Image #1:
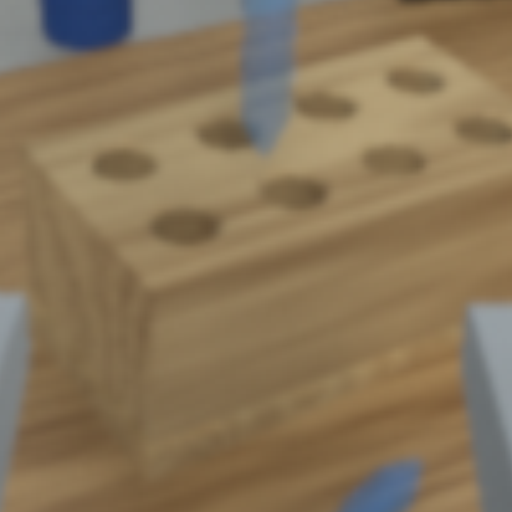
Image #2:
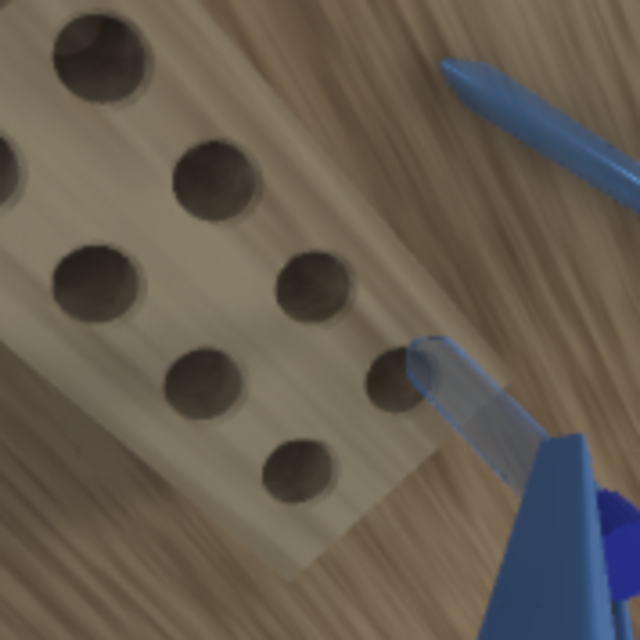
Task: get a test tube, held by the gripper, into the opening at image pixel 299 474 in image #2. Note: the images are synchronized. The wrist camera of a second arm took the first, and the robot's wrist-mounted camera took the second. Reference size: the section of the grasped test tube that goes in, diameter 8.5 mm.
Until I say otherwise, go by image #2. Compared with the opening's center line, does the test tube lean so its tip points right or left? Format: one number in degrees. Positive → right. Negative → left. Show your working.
Tip at (415, 344)
50 mm back along its center line: (558, 491)
If it were straight, that would be at (558, 491)
The difference has a component of 0.0 px right
At about 7.49 px/mm, that's 0.0 / 7.49 = 0.0 mm
Its back end leans asin(0.0 / 50) = 0° that way
Final answer: 0
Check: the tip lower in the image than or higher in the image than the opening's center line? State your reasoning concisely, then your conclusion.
Tip at (415, 344), opening at (299, 474)
Gap along the axis ≈ 13.7 mm
Pushed straight in, it lands at (384, 311)
Its miss has a component of 138.7 px up in the image
Scale that way ≈ 5.66 px/mm
Offset = 138.7 / 5.66 = 24.5 mm
Final answer: higher
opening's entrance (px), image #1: (124, 161)
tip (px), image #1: (263, 152)
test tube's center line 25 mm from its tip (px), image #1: (269, 17)
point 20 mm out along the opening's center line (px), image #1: (123, 64)
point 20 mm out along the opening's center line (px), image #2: (339, 532)
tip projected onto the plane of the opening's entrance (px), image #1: (259, 220)
